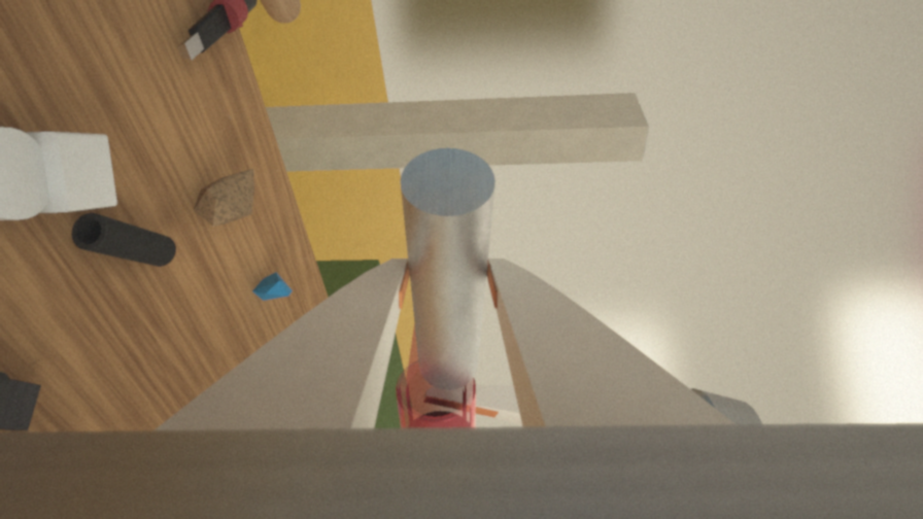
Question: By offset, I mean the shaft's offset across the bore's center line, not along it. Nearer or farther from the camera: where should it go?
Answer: nearer
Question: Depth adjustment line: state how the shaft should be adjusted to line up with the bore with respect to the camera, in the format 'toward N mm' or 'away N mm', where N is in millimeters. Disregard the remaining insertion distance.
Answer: toward 8.1 mm
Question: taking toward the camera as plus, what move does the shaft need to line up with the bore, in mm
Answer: +8.1 mm
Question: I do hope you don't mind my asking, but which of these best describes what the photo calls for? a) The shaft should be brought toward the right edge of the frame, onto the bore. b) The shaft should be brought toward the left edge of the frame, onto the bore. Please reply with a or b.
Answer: b
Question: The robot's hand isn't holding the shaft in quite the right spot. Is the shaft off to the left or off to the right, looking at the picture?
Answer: It's off to the right.
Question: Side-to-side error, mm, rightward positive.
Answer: 4.8 mm
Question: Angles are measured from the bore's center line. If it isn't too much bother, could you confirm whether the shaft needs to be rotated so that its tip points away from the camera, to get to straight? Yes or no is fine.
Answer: No
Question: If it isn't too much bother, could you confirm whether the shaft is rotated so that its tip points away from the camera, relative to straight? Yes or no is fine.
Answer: Yes
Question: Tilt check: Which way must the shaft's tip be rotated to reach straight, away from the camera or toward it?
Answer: The tip must be rotated 12° toward the camera.
